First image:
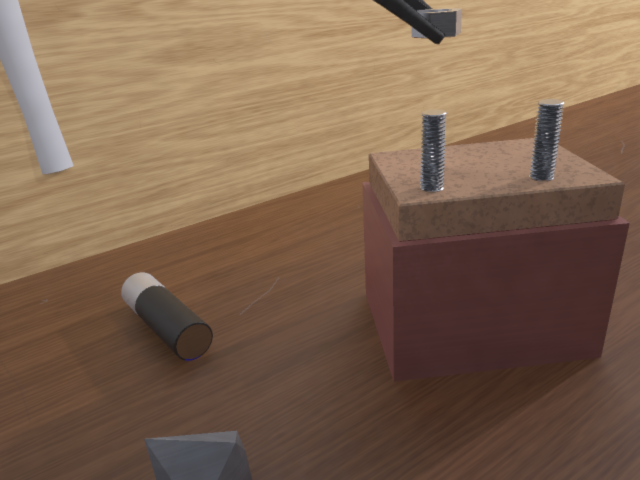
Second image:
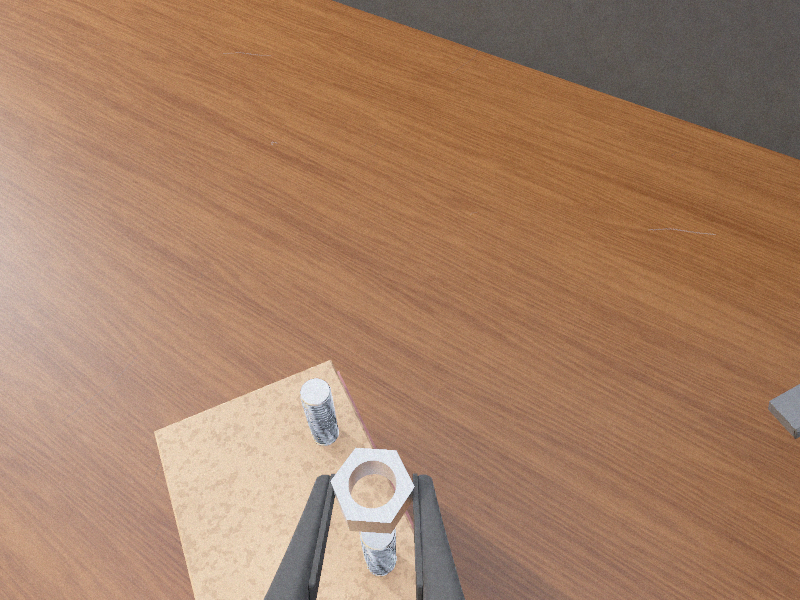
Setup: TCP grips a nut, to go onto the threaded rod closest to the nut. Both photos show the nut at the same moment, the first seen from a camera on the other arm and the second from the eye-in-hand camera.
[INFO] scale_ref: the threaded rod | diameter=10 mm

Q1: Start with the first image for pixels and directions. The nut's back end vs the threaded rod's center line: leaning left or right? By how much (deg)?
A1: 0 deg

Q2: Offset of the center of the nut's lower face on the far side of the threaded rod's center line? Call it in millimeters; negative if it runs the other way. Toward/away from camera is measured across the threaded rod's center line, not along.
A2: 0
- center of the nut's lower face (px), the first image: (436, 35)
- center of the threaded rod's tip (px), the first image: (434, 112)
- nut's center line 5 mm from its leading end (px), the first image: (436, 21)
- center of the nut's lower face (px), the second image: (373, 496)
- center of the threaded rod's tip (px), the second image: (377, 531)
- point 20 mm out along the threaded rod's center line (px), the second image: (375, 507)
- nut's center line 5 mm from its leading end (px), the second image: (373, 489)
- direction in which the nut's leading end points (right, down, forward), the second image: [0.00, 0.60, 0.80]
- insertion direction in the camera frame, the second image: [0.00, 0.60, 0.80]
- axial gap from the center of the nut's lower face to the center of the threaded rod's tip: 28 mm
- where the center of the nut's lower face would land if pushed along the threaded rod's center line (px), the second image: (377, 531)
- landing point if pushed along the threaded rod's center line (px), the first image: (434, 112)
